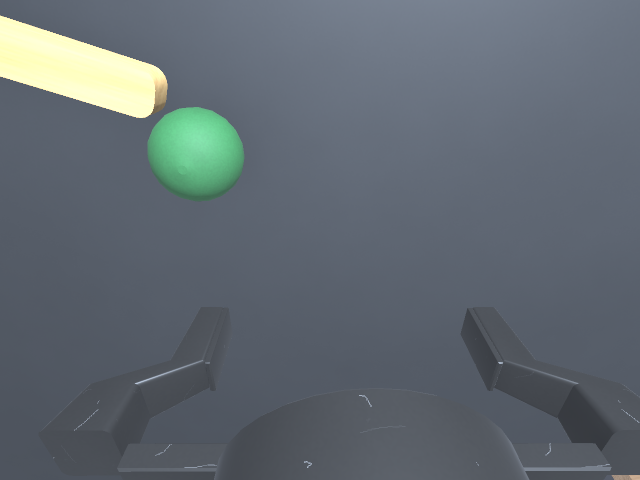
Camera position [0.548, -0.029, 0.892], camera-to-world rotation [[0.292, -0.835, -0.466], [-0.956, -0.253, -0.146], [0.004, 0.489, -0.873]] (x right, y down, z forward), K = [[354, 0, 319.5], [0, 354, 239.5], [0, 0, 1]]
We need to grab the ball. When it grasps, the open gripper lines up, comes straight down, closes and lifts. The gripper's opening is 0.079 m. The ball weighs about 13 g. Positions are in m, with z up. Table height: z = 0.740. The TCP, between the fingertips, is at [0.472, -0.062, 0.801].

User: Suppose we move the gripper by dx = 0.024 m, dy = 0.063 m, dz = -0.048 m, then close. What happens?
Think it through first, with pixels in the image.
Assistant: Open fingertips: [111, 159] and [309, 159]
Their height above the table: 0.013 m
Way in: clear.
The fingers overlap it by 0.022 m from their tips.
Width at the pads: 0.034 m
Once gripped, the pads press on it head-on.
Weight: about 13 g
Center of mass: [197, 155], 0.003 m horizontally from the middle of where it's gripped
The pads can hold that.
Answer: It's held firmly, and lifts cleanly.

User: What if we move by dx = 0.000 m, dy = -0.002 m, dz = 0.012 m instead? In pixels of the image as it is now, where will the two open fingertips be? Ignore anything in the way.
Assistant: [229, 348] and [483, 348]

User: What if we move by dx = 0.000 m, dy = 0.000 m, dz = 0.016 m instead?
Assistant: [219, 358] and [482, 358]

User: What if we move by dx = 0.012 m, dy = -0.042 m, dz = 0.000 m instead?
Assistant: [361, 322] and [591, 322]

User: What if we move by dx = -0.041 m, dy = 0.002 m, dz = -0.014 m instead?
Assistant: [217, 365] and [402, 365]

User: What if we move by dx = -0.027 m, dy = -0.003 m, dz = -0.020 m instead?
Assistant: [236, 335] and [421, 335]

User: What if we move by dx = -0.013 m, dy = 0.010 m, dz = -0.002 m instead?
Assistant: [197, 336] and [418, 336]
